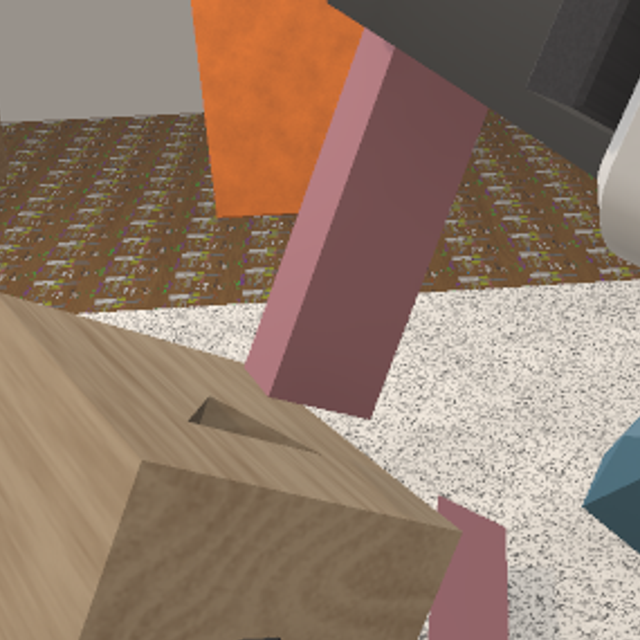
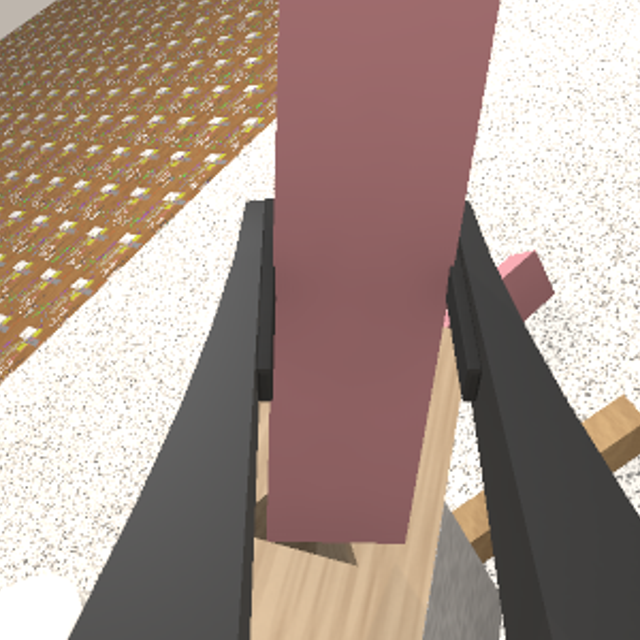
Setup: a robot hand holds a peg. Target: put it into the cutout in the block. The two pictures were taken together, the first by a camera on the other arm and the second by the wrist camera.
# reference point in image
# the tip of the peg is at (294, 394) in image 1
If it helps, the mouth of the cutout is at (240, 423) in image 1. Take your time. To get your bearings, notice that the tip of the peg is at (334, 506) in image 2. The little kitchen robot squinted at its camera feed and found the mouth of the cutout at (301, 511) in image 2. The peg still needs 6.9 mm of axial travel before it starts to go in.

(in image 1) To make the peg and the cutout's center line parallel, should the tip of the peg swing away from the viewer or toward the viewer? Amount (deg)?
2 deg away
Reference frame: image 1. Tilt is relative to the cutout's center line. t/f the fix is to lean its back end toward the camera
true
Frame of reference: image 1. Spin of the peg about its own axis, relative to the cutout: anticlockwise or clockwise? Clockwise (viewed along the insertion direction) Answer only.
anticlockwise
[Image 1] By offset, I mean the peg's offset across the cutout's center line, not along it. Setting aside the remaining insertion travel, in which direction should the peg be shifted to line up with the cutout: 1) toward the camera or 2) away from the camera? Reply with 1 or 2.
1
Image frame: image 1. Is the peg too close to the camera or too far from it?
Too far
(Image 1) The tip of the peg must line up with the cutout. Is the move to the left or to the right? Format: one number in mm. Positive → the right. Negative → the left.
-6.0
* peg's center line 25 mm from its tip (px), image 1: (352, 237)
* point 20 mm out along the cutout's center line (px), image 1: (286, 299)
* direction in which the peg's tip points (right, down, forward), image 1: [-0.37, 0.91, 0.19]
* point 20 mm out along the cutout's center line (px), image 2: (303, 440)
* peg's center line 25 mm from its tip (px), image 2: (344, 405)
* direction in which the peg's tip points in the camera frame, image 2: [-0.04, 0.83, 0.56]
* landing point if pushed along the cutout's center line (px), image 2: (333, 529)
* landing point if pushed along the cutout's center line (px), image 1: (279, 436)
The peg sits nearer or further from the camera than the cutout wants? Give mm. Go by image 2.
Nearer, 2.8 mm.
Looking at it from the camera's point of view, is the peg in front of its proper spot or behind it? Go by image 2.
front
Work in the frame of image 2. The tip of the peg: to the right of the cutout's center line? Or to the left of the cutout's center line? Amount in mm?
5.6 mm right
